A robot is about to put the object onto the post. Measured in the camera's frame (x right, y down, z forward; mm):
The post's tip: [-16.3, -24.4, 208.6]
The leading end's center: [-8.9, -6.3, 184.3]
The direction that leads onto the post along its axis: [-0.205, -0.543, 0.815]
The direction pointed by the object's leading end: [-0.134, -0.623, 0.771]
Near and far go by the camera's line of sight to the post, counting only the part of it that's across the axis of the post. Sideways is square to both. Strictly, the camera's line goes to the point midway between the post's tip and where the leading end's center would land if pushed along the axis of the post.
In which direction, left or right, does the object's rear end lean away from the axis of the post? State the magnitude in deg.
Left, 5°

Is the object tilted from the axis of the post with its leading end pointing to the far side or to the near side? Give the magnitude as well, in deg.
Near side, 4°

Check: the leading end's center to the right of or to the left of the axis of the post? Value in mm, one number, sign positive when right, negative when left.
0.6

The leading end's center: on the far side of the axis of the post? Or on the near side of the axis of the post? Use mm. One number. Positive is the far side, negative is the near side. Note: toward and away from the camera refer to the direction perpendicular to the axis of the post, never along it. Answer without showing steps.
1.7
